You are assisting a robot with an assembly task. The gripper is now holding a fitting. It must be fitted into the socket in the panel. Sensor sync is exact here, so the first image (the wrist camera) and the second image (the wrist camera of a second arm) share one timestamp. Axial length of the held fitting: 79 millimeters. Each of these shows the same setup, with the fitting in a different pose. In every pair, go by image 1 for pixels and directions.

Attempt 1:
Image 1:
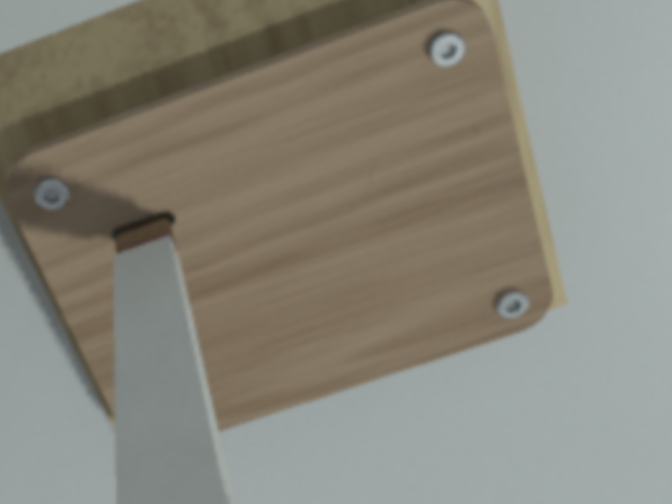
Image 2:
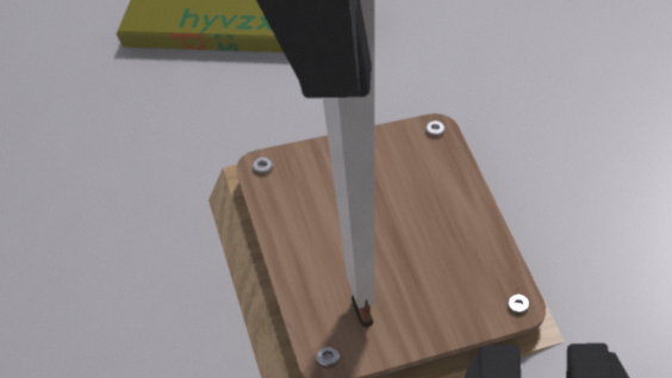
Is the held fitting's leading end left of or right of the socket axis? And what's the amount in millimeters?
0 mm
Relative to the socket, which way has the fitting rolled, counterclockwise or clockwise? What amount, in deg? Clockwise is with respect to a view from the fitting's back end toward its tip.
0°

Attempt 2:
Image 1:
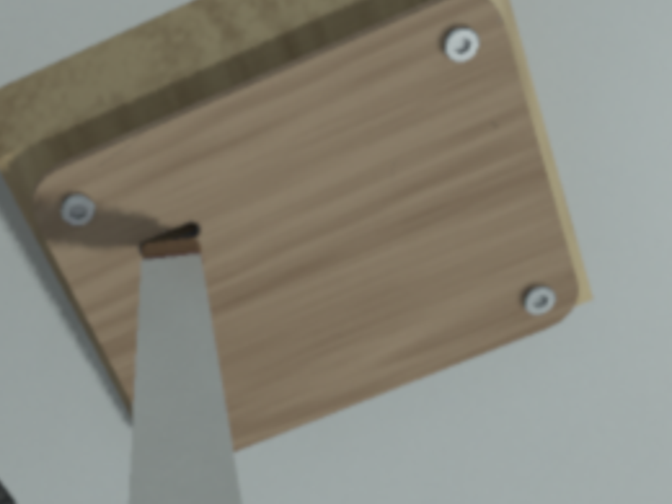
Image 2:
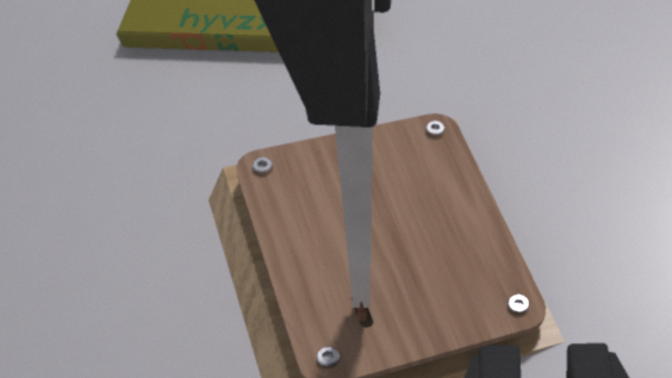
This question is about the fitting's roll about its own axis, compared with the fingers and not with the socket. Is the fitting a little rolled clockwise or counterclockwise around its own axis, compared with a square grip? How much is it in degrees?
counterclockwise, 6°
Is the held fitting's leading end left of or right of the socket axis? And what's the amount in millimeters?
0 mm
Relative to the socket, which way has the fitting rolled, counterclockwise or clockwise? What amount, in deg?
clockwise, 16°
